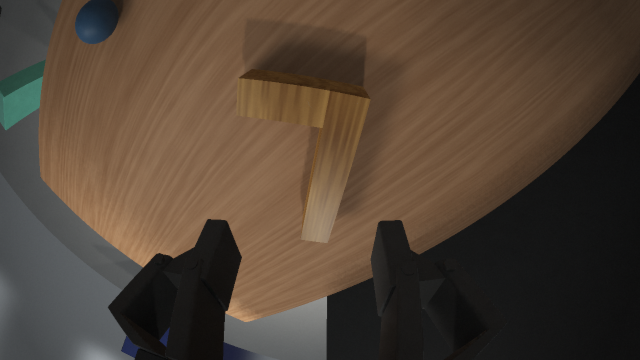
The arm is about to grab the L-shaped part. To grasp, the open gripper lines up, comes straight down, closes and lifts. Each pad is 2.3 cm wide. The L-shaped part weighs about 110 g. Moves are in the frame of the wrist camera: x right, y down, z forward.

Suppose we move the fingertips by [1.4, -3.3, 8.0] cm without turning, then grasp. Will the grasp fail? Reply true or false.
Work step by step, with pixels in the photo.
Open fingertips: [290, 170] and [369, 169]
Their height above the table: 4.0 cm
Way in: clear.
Between the pads: nothing. They close 0.6 cm short of it.
Answer: true
